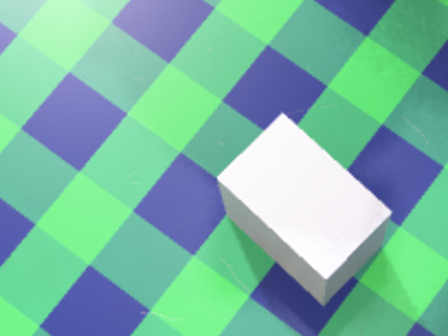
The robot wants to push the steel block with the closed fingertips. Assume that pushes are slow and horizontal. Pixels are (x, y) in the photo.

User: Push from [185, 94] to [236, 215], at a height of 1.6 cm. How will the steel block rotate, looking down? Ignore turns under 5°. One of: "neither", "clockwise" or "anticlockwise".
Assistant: anticlockwise
